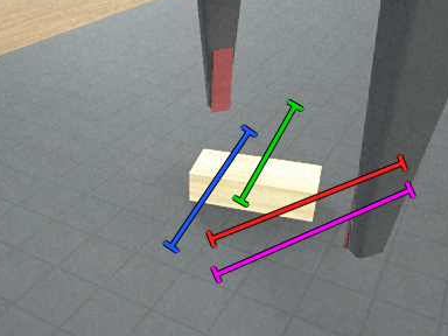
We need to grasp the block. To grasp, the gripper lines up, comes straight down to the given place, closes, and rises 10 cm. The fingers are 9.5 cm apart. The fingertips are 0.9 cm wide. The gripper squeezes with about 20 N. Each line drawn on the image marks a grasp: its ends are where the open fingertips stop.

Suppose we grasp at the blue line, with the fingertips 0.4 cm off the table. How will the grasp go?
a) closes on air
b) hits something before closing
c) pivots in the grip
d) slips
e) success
e
